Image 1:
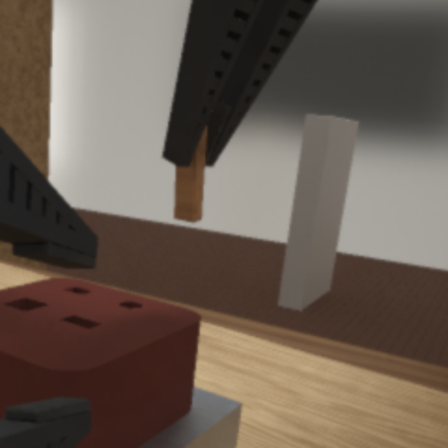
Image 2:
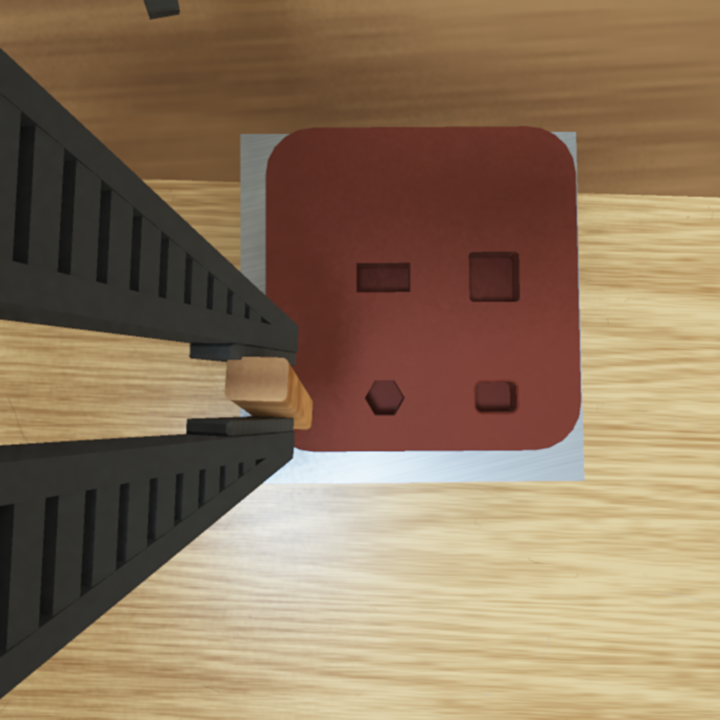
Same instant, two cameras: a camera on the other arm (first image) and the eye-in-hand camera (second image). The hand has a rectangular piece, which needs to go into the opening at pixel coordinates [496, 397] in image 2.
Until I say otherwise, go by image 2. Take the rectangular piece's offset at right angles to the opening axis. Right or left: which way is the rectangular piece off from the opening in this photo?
It's off to the left.
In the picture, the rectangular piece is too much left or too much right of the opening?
Too much left
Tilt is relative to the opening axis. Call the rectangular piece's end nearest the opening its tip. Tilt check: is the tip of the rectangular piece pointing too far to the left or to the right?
right
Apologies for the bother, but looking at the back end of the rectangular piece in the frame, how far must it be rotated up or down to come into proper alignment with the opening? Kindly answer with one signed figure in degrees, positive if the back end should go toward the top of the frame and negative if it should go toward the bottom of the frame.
-8°
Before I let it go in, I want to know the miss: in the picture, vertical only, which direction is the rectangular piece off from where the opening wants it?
Down
